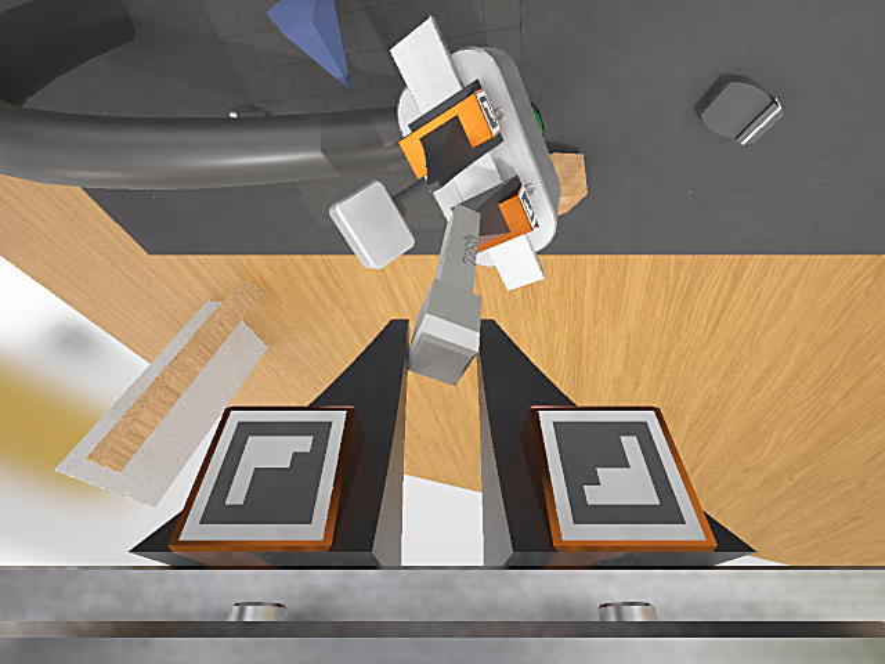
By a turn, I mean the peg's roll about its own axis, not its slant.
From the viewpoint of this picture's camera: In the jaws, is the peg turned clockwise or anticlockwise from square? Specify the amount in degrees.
clockwise, 21°
